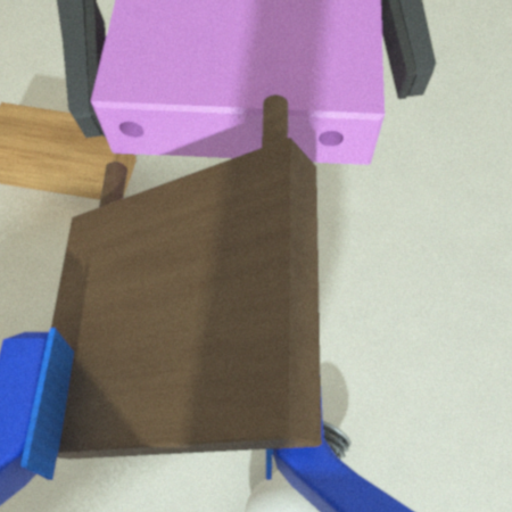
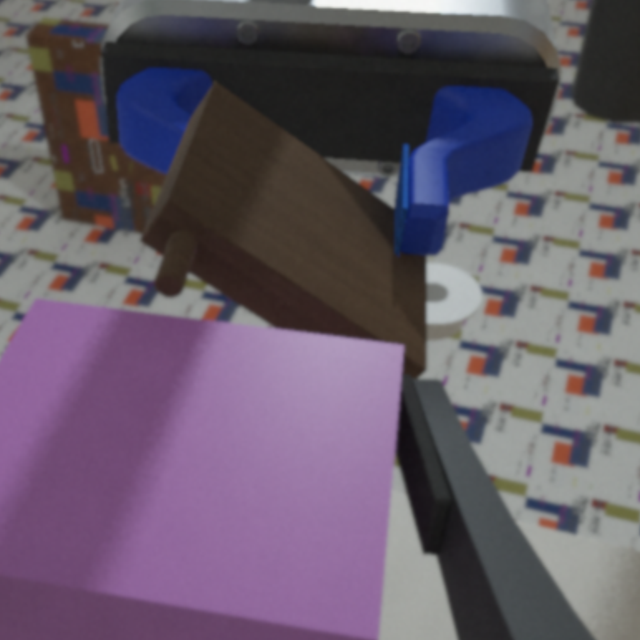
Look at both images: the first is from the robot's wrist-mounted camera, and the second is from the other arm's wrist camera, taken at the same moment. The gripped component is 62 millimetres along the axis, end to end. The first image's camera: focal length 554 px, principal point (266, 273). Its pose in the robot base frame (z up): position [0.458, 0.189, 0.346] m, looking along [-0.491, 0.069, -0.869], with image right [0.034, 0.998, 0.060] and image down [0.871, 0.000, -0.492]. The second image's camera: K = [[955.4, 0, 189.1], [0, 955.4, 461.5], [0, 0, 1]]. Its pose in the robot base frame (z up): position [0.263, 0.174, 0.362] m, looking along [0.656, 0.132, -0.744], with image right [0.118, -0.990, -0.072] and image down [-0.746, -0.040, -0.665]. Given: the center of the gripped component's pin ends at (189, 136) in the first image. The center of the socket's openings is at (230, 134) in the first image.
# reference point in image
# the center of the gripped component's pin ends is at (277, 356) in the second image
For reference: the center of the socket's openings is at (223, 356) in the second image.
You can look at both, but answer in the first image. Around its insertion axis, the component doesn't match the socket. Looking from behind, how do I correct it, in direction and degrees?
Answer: Clockwise by 32°
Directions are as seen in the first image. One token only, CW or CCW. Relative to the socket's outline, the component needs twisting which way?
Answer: CW
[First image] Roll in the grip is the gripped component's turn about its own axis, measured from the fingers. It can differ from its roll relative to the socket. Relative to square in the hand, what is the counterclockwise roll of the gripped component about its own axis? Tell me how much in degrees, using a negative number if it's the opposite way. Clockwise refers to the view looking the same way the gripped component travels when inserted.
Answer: +32
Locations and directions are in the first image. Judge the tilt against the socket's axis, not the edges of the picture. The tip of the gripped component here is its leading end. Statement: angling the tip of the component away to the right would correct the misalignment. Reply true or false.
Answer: true
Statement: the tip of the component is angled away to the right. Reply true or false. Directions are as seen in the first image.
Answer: false
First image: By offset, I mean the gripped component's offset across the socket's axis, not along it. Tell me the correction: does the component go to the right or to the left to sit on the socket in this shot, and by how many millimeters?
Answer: To the right, 8.4 millimeters
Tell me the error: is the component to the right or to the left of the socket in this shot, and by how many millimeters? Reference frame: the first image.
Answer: To the left, 8.4 millimeters
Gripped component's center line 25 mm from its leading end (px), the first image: (178, 244)
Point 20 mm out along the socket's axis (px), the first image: (222, 217)
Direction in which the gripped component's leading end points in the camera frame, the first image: [0.02, -0.91, 0.41]
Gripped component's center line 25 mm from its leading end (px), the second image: (292, 272)
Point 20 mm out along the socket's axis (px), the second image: (245, 288)
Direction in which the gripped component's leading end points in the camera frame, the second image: [-0.17, 0.68, -0.71]
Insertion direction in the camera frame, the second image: [-0.21, 0.67, -0.71]
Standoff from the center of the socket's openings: 1.4 mm
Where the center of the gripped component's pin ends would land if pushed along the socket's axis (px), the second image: (276, 361)
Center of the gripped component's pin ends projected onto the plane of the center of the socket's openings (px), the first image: (190, 131)
